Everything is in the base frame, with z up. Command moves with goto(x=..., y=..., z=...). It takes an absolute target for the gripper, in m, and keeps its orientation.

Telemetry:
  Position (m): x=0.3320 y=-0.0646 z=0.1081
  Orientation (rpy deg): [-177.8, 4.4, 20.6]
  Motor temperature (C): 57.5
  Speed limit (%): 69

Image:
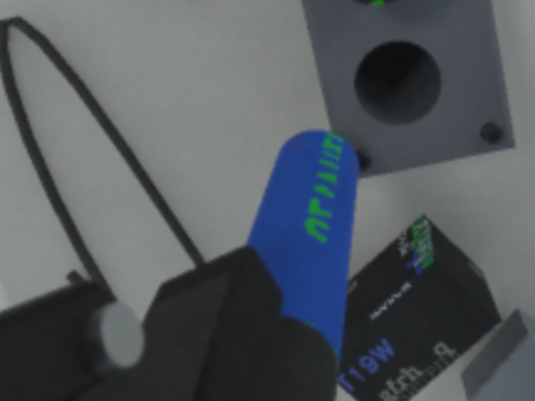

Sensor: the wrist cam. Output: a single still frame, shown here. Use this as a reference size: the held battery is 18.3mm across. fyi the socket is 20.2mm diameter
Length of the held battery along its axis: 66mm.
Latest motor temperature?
57.5 C
